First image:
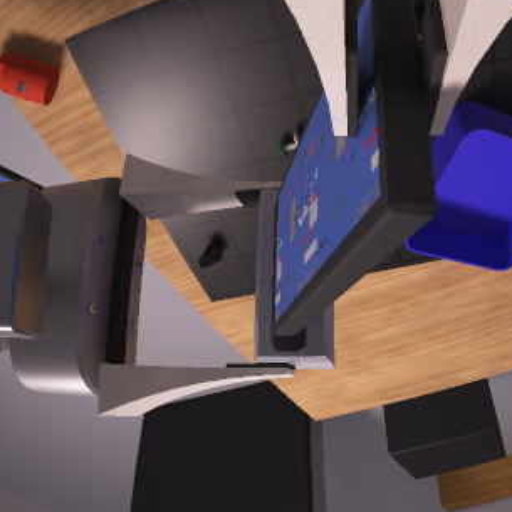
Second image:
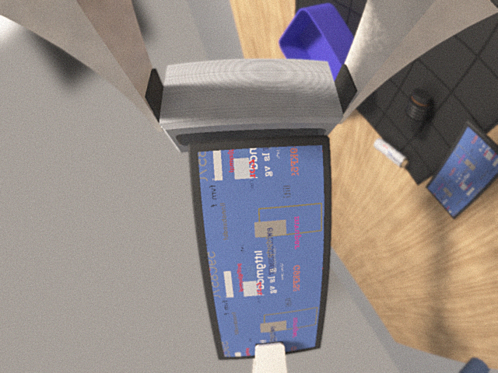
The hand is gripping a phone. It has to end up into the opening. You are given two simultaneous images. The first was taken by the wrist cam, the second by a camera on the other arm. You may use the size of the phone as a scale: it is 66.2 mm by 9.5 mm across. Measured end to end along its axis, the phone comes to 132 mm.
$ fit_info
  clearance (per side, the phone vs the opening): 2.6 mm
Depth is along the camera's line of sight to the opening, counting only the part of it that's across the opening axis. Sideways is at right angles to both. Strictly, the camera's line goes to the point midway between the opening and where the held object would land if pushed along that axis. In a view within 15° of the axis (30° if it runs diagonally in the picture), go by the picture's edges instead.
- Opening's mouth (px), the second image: [251, 136]
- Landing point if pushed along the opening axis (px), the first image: [285, 262]
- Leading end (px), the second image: [260, 137]
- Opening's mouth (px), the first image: [289, 270]
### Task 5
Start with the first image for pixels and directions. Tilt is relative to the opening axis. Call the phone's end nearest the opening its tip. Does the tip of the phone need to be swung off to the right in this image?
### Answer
Yes.
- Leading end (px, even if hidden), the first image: [285, 261]
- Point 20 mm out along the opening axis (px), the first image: [282, 256]
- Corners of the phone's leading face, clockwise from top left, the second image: [190, 141], [326, 134], [321, 136], [193, 142]
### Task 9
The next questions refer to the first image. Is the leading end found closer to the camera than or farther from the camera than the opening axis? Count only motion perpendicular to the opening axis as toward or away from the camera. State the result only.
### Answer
Farther
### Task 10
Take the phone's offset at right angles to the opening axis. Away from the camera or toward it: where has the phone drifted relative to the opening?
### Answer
Away from it
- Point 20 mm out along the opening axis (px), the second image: [254, 177]
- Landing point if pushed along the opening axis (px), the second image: [259, 134]
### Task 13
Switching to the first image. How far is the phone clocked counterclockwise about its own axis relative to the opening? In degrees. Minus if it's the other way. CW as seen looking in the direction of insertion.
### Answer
0
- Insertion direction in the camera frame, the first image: [-0.03, 0.30, 0.95]
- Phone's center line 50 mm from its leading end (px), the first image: [310, 217]
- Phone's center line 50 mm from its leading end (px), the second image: [265, 241]
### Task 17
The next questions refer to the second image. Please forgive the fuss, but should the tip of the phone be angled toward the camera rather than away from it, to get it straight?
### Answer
No
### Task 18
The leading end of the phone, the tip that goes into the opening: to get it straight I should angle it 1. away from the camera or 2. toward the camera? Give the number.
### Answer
1
